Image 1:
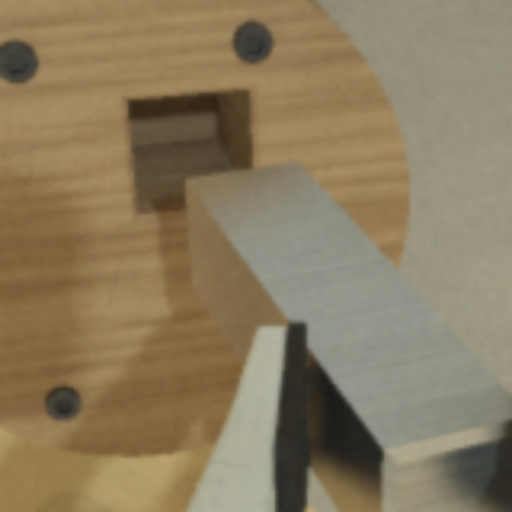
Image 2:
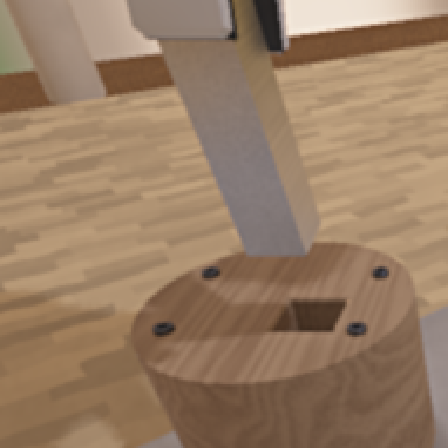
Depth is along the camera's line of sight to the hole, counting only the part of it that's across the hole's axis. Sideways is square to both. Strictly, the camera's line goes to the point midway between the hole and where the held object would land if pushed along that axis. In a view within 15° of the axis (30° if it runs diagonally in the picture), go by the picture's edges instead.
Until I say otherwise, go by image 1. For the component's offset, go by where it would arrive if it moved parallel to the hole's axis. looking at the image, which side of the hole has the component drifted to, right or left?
right

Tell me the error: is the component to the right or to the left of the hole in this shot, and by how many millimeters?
To the right, 1.7 millimeters

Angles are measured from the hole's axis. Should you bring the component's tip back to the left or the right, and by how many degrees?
The right, 6°

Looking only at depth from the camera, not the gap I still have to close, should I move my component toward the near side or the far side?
Toward the near side.

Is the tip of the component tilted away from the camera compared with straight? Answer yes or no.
no

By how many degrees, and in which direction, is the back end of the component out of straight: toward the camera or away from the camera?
4°, away from the camera

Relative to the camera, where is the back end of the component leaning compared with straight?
Away from the camera
